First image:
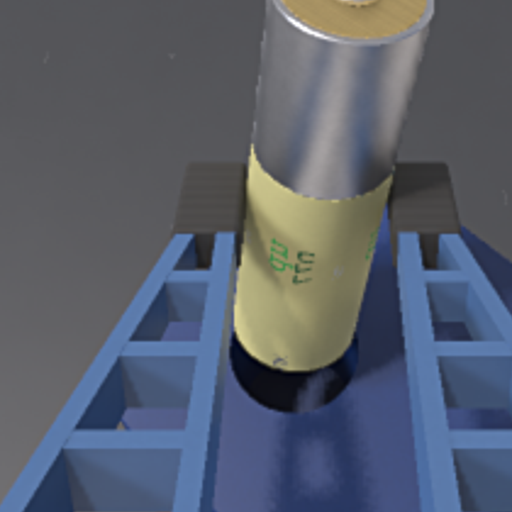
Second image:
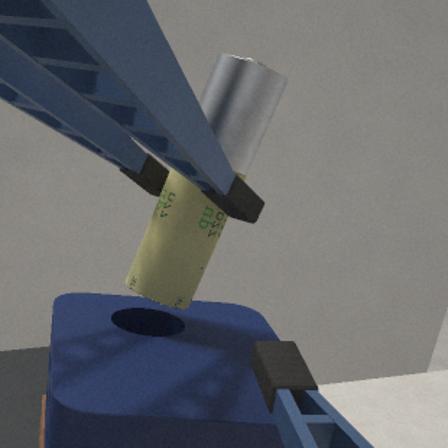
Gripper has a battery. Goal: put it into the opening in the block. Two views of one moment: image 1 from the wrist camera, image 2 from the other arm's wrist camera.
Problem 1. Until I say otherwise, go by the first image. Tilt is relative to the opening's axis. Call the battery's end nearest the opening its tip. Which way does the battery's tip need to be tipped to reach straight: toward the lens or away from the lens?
Away from the lens, by 14°.
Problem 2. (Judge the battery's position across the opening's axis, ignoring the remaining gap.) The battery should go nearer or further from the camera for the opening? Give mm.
Nearer, 2 mm.
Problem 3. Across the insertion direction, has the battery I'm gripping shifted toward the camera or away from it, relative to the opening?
It has shifted away from the camera.
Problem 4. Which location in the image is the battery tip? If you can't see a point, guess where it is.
(294, 320)
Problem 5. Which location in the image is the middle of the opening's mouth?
(294, 349)
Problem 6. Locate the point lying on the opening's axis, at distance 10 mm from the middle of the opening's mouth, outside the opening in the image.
(293, 329)
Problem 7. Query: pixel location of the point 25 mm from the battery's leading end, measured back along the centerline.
(310, 225)
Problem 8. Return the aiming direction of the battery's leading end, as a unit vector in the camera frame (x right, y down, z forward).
[-0.12, 0.70, 0.71]
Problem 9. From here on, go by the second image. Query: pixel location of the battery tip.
(156, 295)
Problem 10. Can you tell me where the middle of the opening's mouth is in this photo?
(147, 321)
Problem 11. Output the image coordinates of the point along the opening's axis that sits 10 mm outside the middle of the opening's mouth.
(152, 291)
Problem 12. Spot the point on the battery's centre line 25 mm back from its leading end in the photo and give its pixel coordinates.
(188, 219)
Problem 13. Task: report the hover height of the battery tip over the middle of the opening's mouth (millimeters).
8
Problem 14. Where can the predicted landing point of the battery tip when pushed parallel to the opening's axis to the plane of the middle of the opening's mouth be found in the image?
(153, 320)
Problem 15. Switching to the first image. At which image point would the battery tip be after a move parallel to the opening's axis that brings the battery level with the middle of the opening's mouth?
(294, 337)
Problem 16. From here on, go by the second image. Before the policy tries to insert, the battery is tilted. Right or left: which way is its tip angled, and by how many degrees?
Left, 15 degrees
